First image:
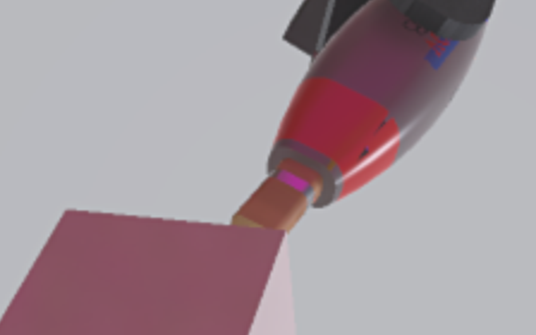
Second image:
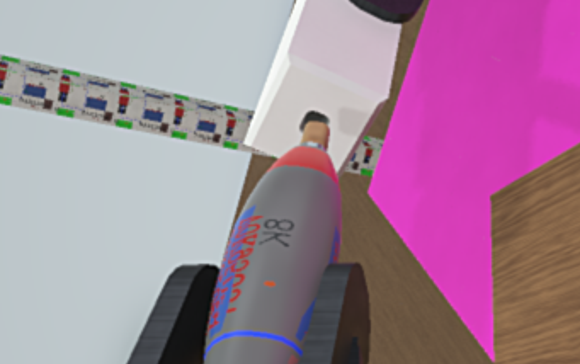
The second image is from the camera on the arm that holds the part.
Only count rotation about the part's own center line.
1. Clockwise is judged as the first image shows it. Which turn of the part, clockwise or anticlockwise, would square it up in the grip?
Clockwise
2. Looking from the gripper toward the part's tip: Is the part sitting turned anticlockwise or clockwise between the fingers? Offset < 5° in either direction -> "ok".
Clockwise
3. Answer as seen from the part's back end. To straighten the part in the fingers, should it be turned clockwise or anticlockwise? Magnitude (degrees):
Anticlockwise, 14.8°
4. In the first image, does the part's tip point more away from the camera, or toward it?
Toward
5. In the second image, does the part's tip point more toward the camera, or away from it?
Away
